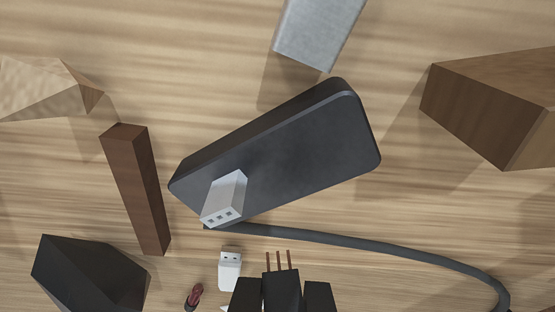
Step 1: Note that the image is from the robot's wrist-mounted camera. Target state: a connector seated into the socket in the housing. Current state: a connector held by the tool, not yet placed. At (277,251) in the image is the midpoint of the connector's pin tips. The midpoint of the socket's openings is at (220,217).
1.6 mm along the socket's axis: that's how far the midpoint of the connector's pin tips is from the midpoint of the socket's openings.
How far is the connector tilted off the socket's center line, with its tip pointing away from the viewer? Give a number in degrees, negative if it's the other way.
-10
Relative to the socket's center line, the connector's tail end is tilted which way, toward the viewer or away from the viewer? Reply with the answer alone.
Away
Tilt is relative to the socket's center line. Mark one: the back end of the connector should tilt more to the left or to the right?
left
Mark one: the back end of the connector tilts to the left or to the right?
right
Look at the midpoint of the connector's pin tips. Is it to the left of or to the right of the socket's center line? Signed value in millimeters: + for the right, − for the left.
19.6
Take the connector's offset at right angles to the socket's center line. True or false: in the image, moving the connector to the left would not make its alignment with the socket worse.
True
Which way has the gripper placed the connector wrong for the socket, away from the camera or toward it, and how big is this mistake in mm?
Away from the camera, 13.4 mm.
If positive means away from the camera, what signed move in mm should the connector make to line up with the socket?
-13.4 mm
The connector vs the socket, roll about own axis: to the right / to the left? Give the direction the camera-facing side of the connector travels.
Right
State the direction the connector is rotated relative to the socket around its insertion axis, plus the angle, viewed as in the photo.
clockwise, 30°
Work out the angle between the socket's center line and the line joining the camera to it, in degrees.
54
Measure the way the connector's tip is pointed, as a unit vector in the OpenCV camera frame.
[-0.10, -0.73, 0.67]
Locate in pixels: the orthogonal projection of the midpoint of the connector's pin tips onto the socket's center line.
(218,222)
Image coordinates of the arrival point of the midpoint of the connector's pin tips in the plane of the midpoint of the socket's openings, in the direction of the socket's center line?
(277,247)
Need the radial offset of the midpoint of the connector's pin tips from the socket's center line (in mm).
23.7
